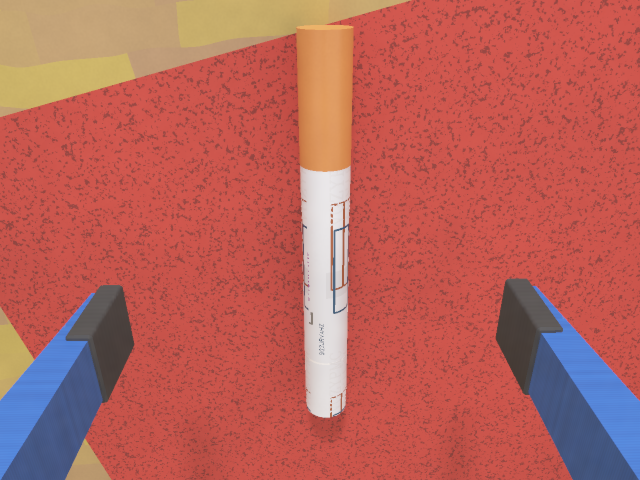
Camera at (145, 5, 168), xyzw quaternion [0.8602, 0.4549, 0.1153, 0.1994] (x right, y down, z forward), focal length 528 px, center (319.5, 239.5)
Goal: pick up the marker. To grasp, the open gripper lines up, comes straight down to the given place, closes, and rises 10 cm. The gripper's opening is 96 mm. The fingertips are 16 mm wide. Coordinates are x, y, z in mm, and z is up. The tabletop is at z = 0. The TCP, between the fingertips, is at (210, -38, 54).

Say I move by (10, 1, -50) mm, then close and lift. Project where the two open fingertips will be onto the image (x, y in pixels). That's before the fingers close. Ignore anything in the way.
(194, 252) and (467, 247)

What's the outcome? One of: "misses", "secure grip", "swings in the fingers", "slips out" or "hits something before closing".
secure grip

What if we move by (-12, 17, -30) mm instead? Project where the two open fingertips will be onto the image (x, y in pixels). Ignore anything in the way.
(174, 200) and (502, 196)

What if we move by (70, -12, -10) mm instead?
(260, 460) and (548, 454)

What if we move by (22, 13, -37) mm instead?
(239, 277) and (529, 273)

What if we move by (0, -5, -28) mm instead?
(144, 271) and (455, 266)

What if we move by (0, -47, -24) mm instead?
(44, 341) and (344, 336)

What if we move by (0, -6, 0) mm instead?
(111, 327) and (477, 321)
